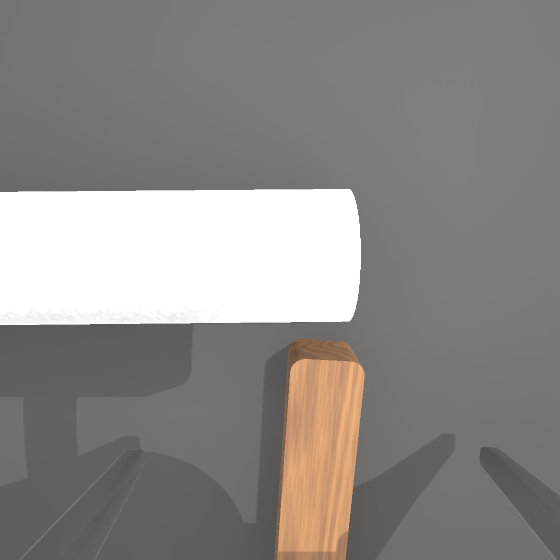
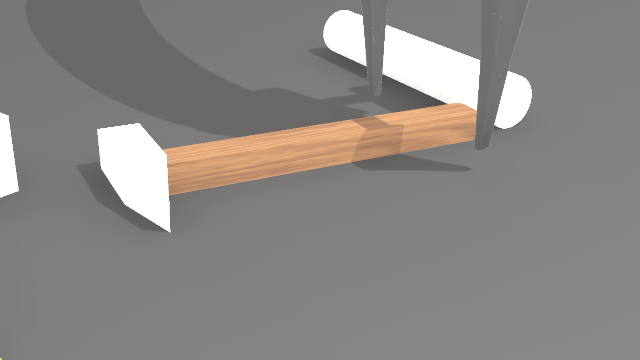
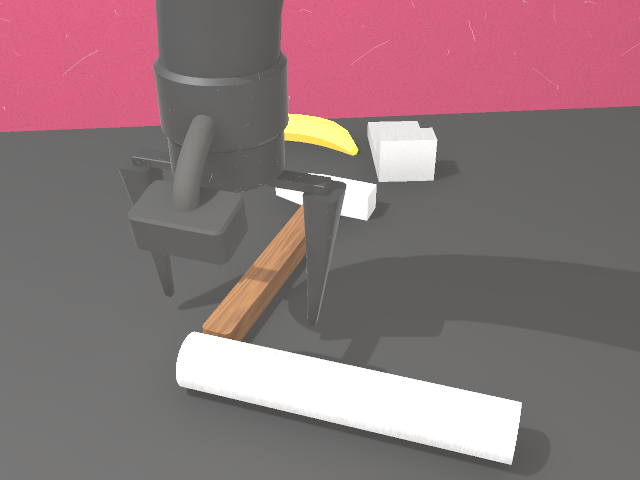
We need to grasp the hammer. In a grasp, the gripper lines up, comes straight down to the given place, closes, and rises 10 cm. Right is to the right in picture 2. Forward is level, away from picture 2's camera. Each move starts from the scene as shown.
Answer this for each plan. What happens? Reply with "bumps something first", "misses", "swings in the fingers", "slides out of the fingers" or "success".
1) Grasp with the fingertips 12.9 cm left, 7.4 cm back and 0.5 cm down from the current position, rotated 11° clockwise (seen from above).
success
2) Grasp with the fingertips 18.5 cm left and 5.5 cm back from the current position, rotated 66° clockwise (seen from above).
slides out of the fingers
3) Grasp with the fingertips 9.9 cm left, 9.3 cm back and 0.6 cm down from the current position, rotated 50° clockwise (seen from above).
bumps something first
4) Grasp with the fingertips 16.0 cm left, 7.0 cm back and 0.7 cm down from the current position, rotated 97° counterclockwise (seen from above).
success
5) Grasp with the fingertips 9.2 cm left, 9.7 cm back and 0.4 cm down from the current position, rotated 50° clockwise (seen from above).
bumps something first
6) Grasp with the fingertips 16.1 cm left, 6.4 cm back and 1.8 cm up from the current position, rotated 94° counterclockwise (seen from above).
misses
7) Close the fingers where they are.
swings in the fingers
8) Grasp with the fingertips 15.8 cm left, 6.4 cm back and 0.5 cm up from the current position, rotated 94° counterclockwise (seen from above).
success
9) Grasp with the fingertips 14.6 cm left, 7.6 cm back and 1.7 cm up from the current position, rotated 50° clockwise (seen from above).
misses
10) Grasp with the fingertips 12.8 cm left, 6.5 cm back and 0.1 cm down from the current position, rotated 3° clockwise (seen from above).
success
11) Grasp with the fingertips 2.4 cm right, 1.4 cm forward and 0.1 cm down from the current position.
swings in the fingers
